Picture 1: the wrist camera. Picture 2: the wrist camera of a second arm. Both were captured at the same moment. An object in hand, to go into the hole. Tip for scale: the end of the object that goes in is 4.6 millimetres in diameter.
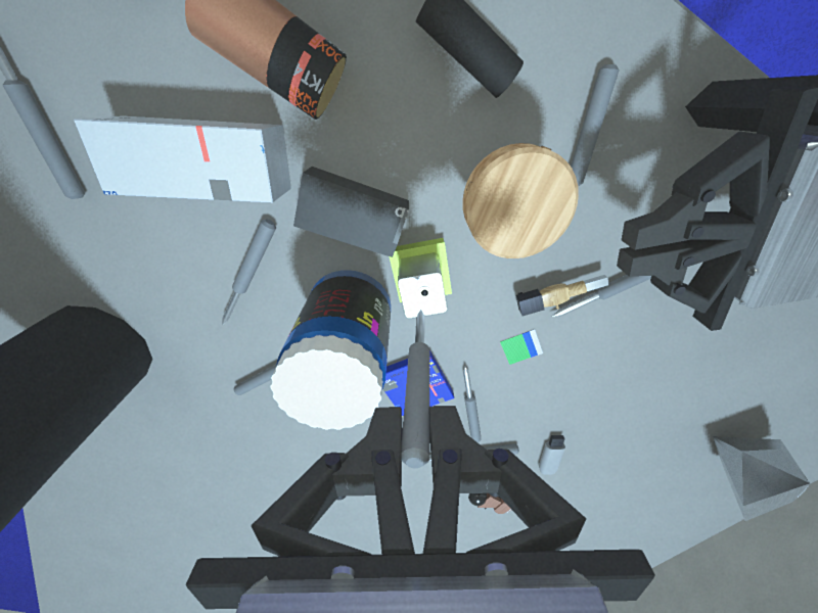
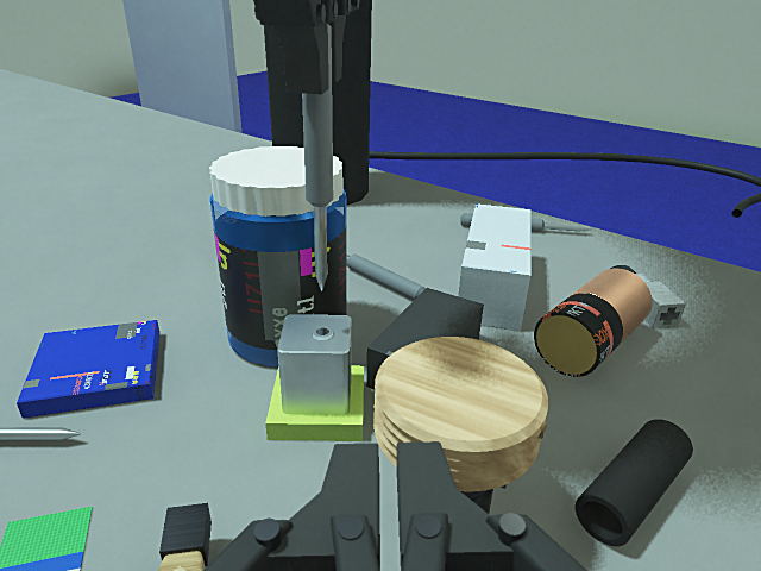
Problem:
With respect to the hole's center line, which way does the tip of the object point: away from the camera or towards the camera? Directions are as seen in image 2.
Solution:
towards

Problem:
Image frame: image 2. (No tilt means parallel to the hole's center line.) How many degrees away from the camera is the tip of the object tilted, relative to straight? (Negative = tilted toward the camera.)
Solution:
-3.1°

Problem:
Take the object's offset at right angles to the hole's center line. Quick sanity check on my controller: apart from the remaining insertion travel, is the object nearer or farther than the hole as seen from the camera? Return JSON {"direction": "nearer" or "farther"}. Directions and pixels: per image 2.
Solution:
{"direction": "farther"}

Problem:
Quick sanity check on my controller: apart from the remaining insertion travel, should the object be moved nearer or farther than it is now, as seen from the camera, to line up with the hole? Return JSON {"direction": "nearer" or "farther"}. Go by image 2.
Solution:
{"direction": "nearer"}

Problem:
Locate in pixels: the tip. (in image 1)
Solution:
(421, 308)

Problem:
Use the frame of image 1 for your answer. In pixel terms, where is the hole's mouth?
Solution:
(424, 292)

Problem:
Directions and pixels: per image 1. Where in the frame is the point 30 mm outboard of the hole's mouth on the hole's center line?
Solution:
(427, 320)

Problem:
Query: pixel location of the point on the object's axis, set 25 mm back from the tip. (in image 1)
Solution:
(419, 335)

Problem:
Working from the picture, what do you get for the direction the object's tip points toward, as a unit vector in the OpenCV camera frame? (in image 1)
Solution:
[0.05, -0.53, 0.84]

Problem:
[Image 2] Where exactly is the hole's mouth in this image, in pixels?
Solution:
(322, 331)

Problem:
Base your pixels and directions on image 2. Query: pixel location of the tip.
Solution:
(321, 290)

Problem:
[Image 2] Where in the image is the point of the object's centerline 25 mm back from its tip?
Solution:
(320, 229)

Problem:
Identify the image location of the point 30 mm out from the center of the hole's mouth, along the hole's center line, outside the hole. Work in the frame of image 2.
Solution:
(320, 264)

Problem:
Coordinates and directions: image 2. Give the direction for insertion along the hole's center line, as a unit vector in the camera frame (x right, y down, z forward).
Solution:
[-0.03, 0.87, 0.50]

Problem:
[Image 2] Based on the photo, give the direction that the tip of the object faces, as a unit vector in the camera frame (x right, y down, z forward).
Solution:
[-0.03, 0.89, 0.45]

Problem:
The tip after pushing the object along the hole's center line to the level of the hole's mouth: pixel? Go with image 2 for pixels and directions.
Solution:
(322, 327)

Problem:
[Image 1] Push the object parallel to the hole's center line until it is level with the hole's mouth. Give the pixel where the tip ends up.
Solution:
(420, 293)
